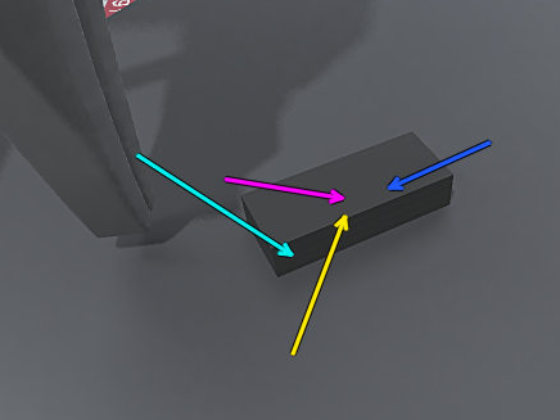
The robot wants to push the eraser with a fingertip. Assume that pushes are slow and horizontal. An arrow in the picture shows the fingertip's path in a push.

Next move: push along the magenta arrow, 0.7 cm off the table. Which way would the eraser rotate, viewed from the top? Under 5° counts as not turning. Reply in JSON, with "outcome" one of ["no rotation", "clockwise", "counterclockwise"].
{"outcome": "counterclockwise"}
